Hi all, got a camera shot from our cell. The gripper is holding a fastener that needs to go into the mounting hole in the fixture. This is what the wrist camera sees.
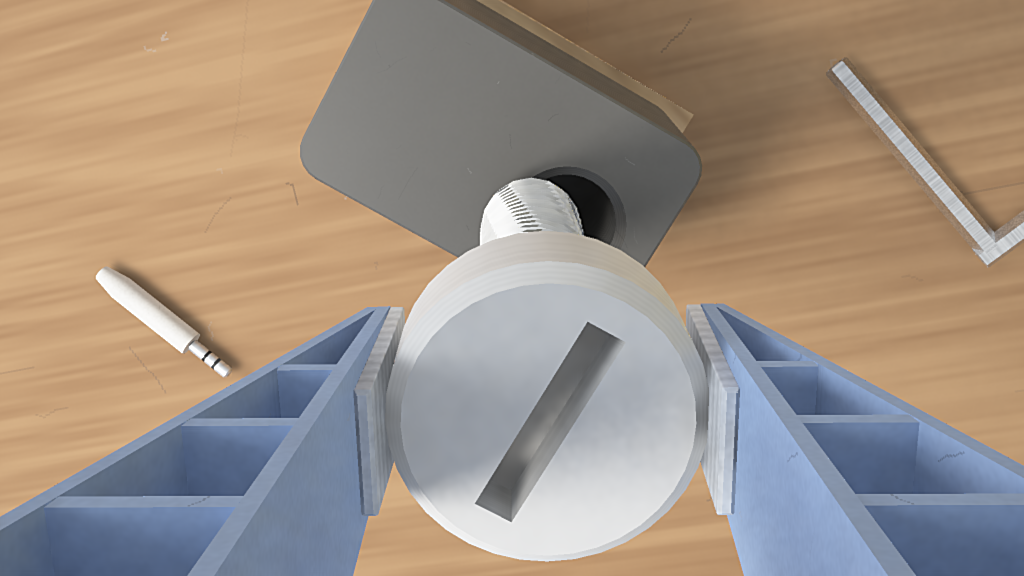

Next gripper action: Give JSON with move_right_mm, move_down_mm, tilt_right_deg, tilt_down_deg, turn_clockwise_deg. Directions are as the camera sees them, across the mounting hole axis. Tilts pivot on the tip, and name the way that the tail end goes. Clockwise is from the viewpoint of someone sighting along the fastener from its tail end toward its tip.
{"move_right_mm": 7.4, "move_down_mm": 1.2, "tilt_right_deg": -2, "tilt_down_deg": 0, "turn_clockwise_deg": 0}
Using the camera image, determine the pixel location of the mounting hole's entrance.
(566, 225)
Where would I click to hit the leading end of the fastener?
(530, 224)
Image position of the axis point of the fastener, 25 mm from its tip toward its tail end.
(533, 257)
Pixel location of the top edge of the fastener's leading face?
(530, 180)
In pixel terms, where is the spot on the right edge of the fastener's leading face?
(575, 224)
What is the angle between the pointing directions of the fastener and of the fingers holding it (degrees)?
2 deg
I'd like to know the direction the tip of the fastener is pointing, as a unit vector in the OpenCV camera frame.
[0.00, -0.29, 0.96]
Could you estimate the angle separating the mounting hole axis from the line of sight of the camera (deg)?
14 deg
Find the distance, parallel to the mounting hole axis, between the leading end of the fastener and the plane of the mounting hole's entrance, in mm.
Unclear when looking along the axis: probably 0 to 8 mm. A look from the side would settle it.
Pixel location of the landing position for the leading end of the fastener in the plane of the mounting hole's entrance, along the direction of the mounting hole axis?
(530, 219)
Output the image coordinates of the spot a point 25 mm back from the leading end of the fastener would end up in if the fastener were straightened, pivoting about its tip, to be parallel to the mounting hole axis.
(529, 256)
